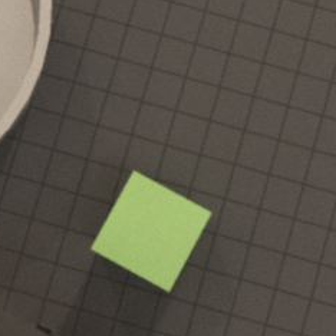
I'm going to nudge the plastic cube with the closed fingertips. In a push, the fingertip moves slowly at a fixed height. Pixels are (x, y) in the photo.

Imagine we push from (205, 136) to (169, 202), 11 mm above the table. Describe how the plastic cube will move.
It slides along with almost no turn.
